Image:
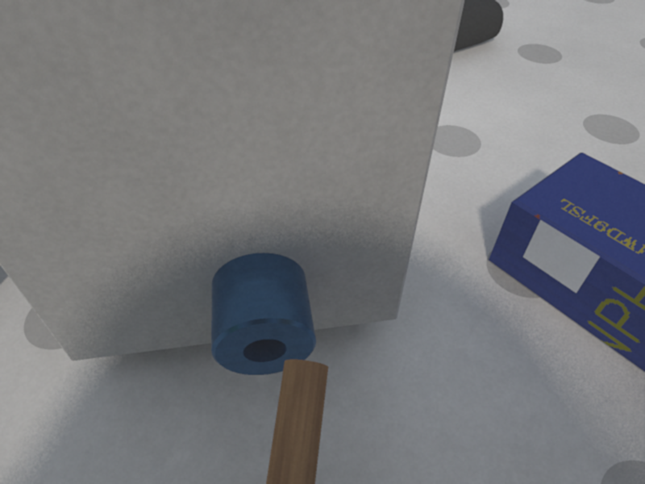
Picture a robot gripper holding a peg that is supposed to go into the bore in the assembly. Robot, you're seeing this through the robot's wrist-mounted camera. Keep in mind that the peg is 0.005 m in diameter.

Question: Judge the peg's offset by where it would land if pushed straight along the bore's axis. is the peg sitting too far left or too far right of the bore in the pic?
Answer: too far right
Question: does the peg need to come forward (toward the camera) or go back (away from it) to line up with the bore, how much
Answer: back, 2.6 mm
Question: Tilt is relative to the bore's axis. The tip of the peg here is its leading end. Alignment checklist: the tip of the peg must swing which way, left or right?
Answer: left
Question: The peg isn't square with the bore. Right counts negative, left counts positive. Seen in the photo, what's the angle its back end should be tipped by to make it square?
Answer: -15°
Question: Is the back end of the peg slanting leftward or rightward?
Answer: It slants leftward.
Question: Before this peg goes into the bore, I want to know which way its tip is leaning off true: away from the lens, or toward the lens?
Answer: Toward the lens
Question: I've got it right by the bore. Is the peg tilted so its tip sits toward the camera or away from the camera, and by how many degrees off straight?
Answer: Tip toward the camera, 19°
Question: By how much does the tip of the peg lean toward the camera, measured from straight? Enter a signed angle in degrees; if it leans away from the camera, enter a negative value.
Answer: 19°
